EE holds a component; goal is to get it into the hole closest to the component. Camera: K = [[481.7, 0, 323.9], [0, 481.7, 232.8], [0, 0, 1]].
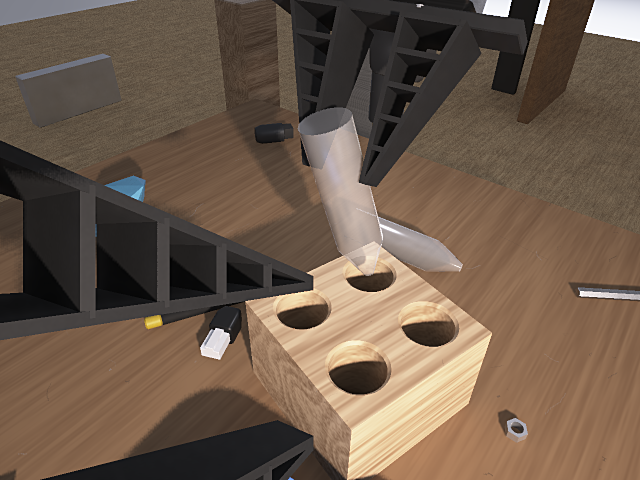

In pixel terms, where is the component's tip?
(368, 271)
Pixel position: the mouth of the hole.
(369, 273)
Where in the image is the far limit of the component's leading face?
(368, 268)
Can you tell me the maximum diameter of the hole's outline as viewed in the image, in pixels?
49 px
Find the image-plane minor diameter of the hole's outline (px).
32 px
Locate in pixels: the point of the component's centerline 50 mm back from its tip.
(346, 196)
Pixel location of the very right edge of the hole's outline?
(393, 275)
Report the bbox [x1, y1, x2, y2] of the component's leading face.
[363, 267, 374, 275]
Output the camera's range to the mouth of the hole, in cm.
26.2 cm
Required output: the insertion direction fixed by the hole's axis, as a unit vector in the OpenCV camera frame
[-0.02, 0.79, 0.61]
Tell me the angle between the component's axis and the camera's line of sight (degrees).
48 degrees
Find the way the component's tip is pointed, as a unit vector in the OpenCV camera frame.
[0.26, 0.76, 0.59]
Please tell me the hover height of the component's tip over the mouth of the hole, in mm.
2 mm
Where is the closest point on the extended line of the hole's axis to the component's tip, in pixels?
(369, 270)
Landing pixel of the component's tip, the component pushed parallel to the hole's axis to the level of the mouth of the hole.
(368, 274)
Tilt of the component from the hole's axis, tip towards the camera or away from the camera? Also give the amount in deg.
away, 3 degrees
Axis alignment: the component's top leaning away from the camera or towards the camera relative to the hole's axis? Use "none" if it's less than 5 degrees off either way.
none
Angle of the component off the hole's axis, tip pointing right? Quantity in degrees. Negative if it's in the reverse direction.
16
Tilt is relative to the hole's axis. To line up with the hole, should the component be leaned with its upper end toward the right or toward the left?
Its upper end should be leaned toward the right.
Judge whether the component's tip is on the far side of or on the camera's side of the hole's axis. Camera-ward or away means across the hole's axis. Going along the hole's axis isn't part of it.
camera's side
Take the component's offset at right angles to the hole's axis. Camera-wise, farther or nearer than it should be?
Nearer
